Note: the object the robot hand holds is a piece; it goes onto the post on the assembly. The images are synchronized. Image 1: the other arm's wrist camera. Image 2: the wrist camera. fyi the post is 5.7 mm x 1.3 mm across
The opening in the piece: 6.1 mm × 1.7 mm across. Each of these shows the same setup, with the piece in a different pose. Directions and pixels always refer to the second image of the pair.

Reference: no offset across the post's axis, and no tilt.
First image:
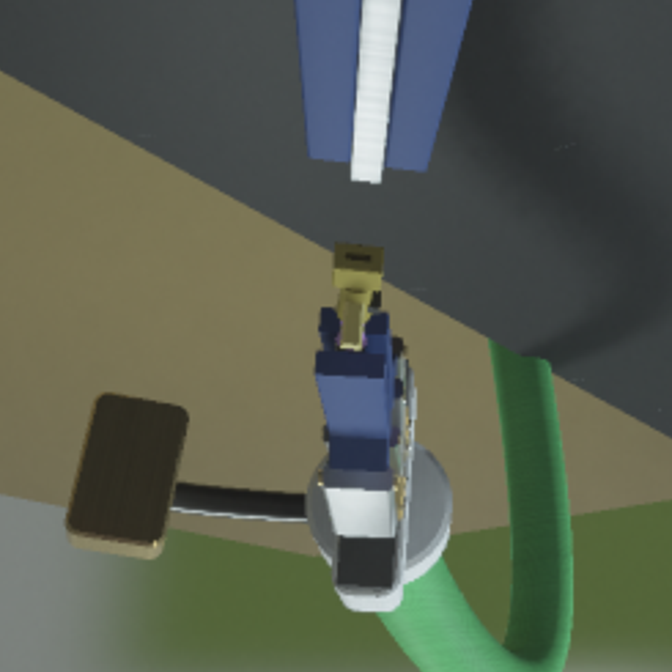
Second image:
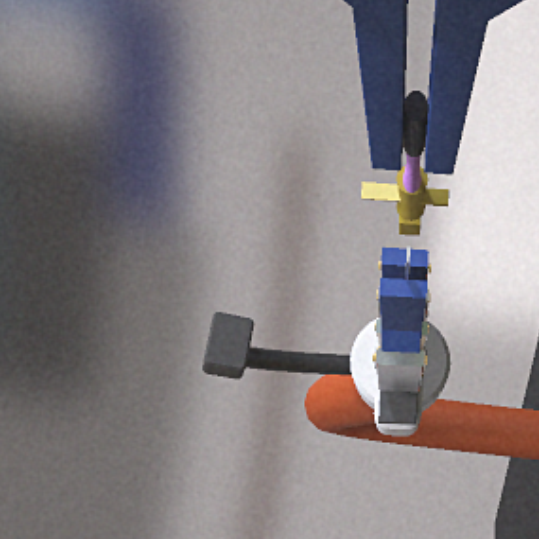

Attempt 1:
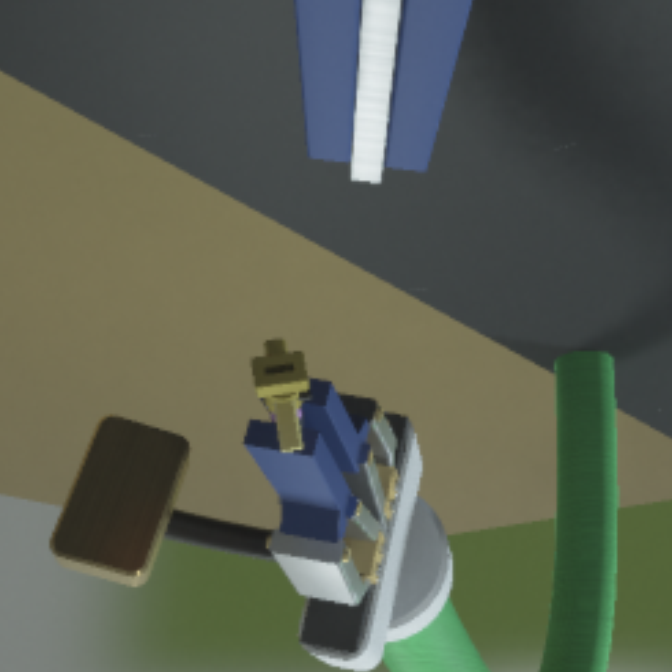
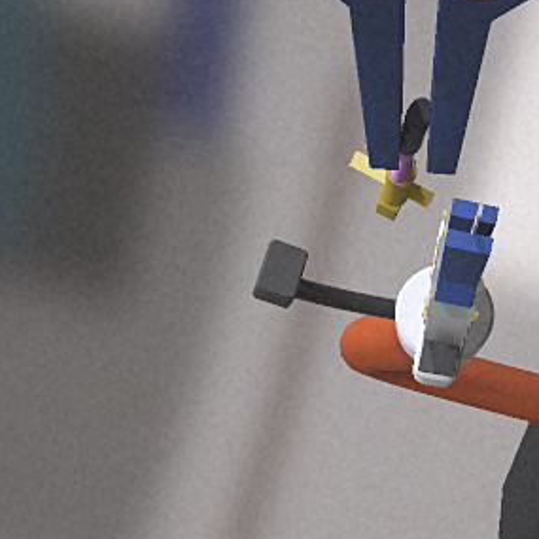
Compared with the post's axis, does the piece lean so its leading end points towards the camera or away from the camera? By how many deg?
1° away

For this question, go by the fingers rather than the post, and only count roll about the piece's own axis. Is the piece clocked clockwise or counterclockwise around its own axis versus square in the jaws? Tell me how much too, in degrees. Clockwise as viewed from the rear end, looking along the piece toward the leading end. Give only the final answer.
23° clockwise

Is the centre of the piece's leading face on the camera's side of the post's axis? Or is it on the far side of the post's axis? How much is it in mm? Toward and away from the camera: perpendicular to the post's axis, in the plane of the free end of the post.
13 mm to the camera's side

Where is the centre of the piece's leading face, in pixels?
(391, 202)

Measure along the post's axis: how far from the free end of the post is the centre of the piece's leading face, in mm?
28 mm
